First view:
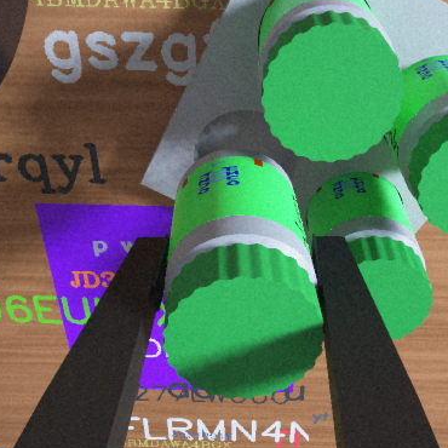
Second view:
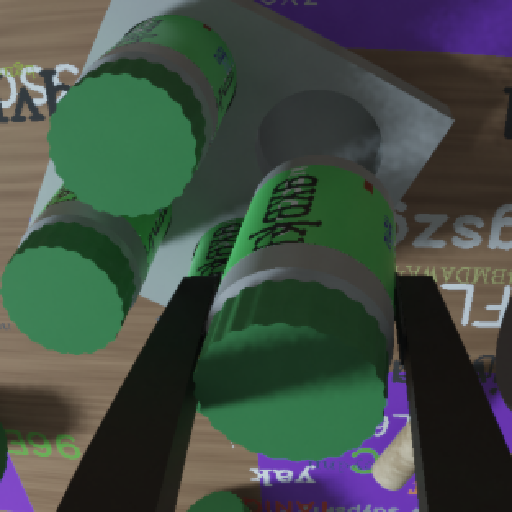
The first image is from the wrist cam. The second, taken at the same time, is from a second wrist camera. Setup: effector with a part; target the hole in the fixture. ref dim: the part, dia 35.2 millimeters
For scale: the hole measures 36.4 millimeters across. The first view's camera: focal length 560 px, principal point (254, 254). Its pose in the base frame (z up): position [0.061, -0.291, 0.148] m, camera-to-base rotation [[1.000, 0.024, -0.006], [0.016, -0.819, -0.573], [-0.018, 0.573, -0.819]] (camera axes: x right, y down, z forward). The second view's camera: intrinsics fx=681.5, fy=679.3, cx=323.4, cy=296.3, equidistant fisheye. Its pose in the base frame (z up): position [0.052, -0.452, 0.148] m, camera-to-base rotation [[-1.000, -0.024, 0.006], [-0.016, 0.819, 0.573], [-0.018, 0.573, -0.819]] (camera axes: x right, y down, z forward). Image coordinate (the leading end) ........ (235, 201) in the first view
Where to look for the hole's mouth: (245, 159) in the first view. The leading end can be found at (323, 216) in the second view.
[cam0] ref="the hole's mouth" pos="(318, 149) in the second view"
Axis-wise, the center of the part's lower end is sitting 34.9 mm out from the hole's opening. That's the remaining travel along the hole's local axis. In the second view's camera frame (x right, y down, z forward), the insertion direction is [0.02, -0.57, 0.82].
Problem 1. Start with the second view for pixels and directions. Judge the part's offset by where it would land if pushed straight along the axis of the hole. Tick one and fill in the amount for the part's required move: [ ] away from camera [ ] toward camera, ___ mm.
Toward camera, 3.0 mm
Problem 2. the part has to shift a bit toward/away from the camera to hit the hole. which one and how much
toward, 3.0 mm
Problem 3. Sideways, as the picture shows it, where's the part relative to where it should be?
Too far right
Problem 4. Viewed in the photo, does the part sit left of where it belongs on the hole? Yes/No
No
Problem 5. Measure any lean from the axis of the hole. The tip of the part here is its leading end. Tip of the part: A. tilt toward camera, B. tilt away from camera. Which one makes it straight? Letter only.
B
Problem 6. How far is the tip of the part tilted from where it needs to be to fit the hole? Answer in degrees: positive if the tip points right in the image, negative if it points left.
+4°
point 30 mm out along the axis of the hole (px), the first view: (242, 202)
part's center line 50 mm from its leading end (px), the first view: (242, 305)
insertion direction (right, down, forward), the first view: [0.02, -0.57, 0.82]
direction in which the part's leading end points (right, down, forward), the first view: [-0.06, -0.55, 0.83]
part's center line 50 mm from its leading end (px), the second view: (297, 352)
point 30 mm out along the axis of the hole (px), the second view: (315, 196)
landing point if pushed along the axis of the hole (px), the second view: (325, 159)
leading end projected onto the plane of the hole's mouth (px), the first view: (239, 151)
